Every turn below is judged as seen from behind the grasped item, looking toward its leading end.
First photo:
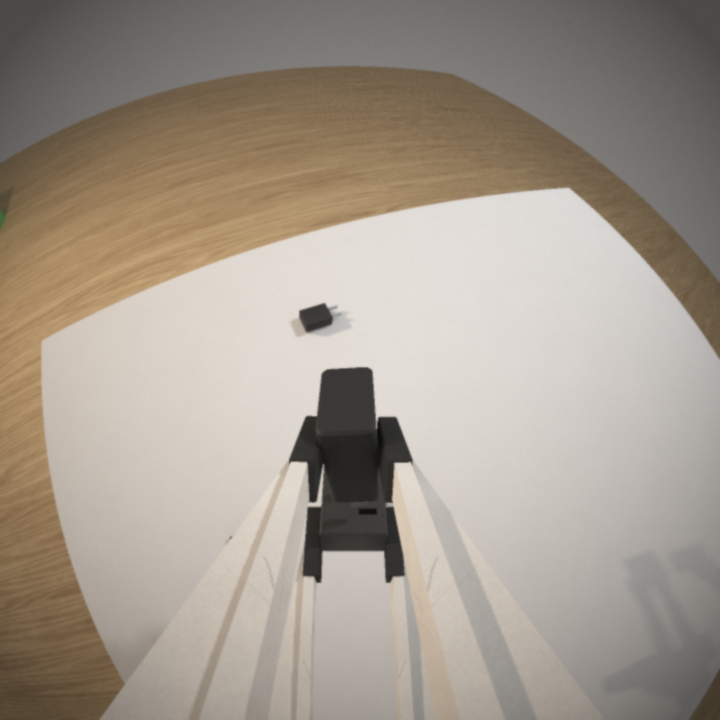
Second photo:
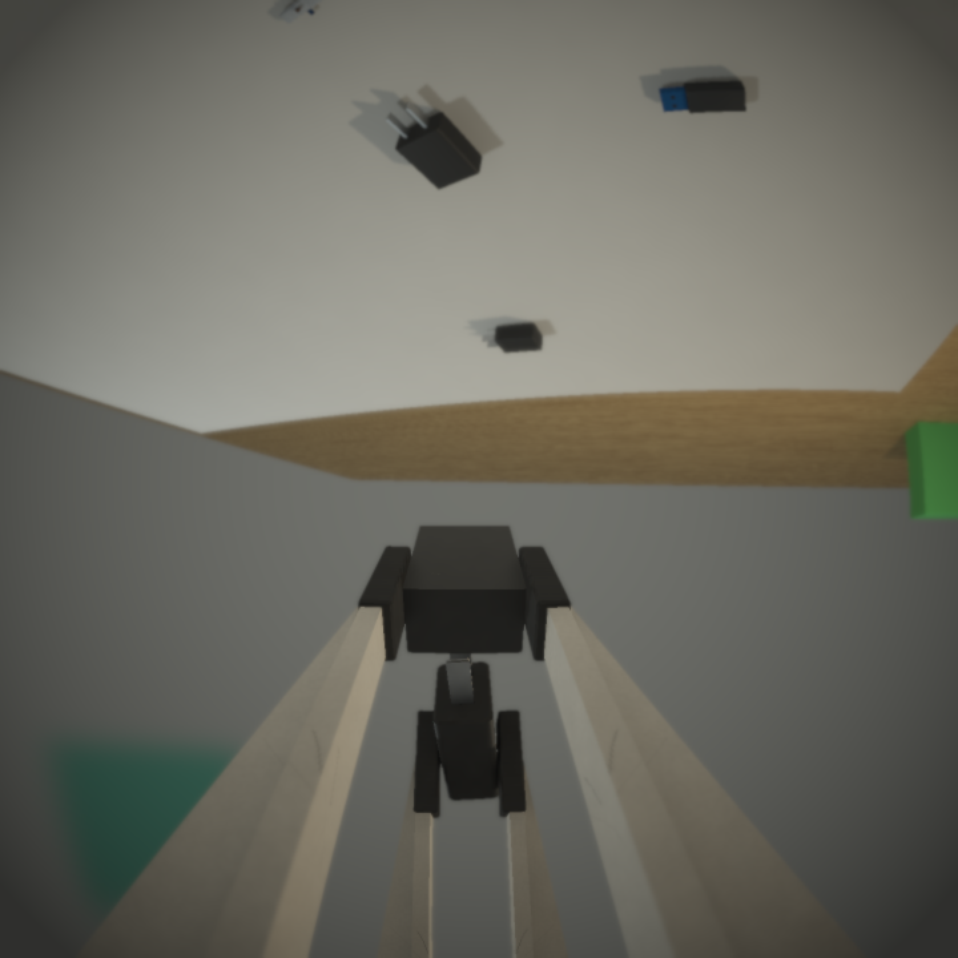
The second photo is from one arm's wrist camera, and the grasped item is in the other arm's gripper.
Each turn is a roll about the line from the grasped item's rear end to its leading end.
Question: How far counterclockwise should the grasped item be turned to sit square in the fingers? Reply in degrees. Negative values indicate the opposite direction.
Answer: 0.0
